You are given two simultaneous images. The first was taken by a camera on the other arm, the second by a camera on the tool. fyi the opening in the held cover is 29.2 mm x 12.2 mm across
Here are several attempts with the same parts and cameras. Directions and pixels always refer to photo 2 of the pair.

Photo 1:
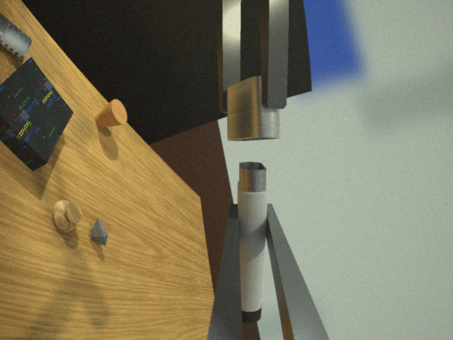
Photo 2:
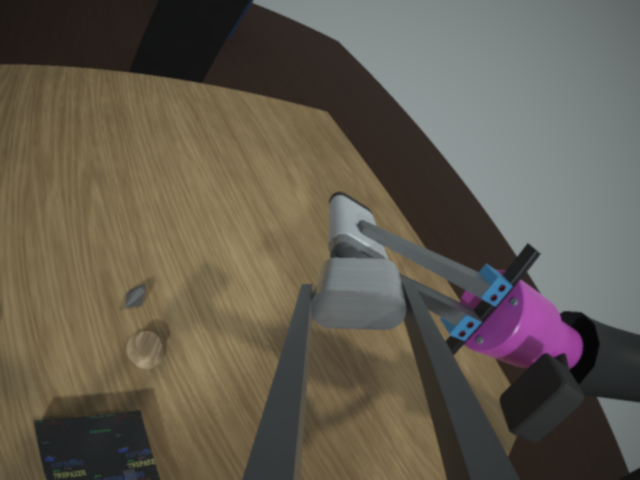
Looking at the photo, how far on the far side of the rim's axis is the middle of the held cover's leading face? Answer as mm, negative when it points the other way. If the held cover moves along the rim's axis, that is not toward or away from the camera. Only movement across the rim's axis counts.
-1.7

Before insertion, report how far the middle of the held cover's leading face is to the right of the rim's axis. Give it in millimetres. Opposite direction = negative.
-1.4

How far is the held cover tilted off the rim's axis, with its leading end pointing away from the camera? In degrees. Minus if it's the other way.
+3

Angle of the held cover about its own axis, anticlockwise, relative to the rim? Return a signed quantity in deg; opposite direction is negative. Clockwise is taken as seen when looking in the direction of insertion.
+32
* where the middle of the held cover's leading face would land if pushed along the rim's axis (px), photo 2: [356, 261]

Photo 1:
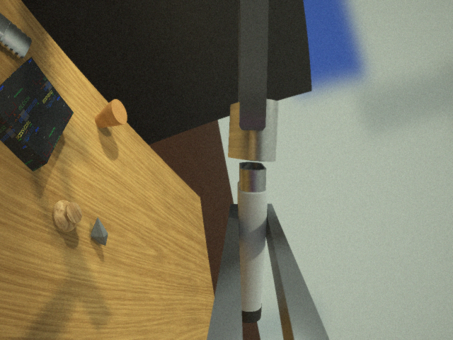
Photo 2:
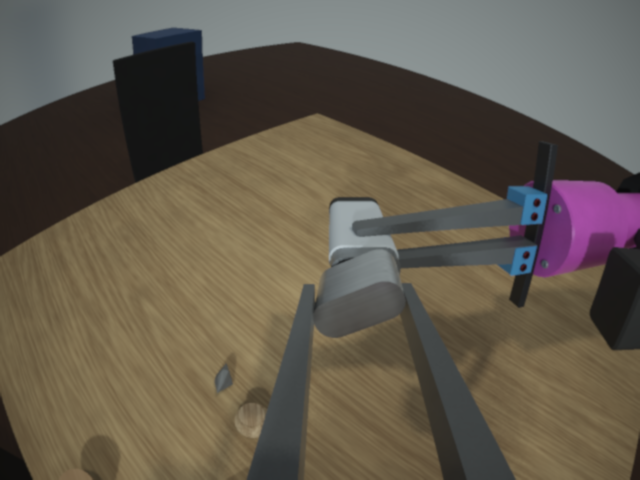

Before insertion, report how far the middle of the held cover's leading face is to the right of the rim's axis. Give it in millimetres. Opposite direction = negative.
-3.5

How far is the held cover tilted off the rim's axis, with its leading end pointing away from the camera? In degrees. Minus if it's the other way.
+3

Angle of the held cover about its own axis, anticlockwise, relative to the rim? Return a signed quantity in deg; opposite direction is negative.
+25
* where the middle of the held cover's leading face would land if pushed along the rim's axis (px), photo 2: [357, 271]

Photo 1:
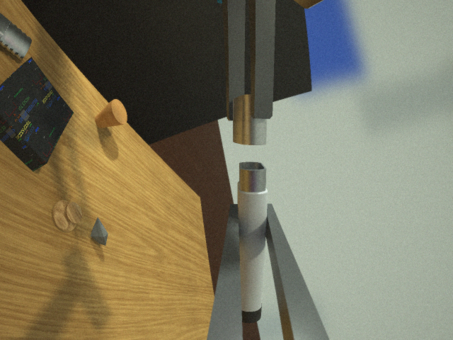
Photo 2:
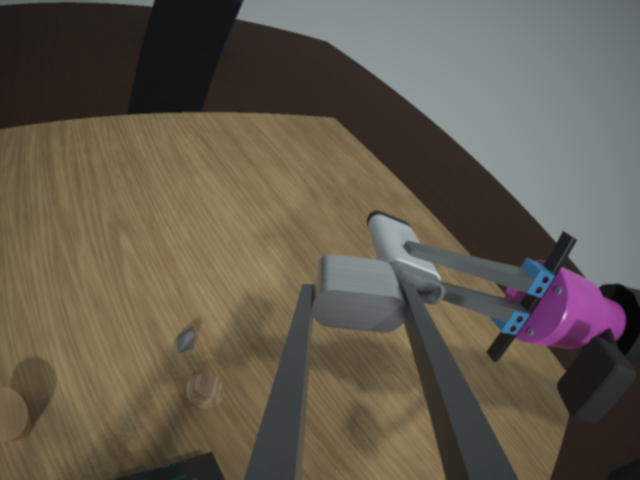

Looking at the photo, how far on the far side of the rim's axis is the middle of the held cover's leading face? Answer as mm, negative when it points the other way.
-20.5

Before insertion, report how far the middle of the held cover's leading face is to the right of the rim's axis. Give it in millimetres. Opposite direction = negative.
-23.3

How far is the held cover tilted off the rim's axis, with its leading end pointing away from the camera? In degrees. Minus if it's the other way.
-1

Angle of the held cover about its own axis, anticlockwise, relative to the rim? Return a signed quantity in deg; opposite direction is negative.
+14
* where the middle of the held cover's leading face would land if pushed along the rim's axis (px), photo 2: [352, 263]

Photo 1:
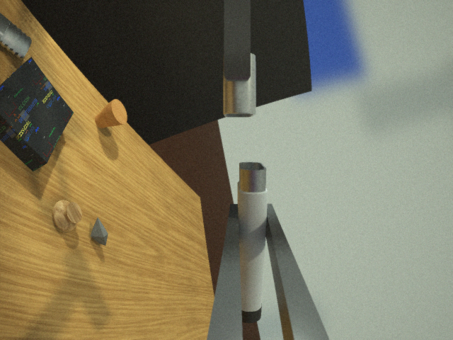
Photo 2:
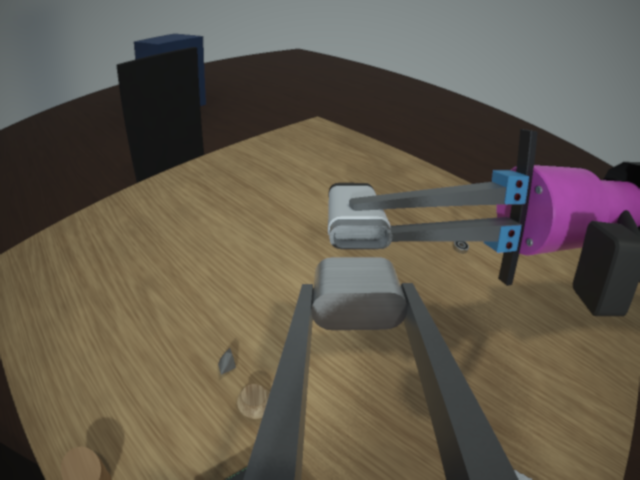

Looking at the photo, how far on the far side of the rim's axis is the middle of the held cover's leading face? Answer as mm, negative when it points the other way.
+5.2

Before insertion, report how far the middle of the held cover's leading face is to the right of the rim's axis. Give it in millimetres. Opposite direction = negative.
-5.2

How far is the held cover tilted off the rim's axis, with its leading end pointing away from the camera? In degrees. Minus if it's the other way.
0

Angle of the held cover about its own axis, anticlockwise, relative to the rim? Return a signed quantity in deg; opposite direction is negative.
0
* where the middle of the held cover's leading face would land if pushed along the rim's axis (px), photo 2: [351, 249]

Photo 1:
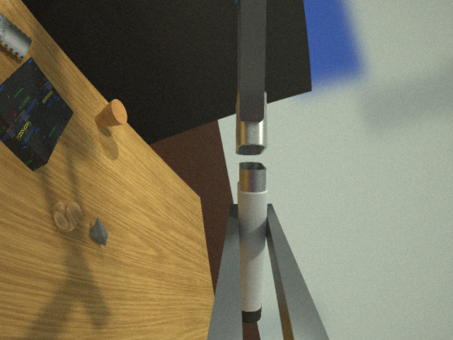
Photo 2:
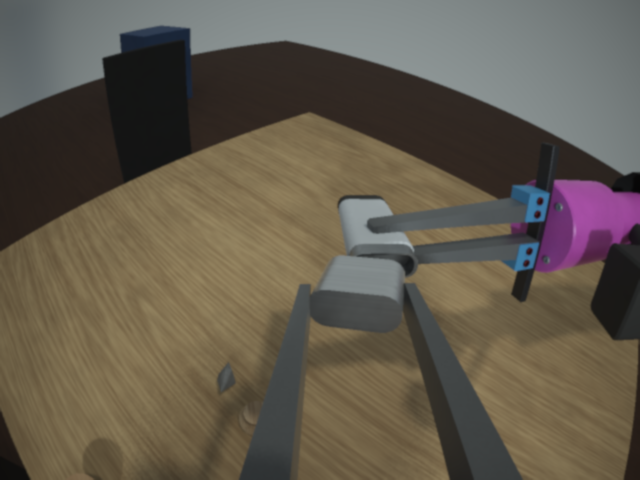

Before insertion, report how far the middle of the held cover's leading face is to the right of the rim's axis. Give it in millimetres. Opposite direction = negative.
-8.7

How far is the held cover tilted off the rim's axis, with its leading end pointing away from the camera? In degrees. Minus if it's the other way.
+6

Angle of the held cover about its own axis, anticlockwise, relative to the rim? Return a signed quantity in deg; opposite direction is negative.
+1
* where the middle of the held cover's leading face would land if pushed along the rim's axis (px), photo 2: [363, 266]
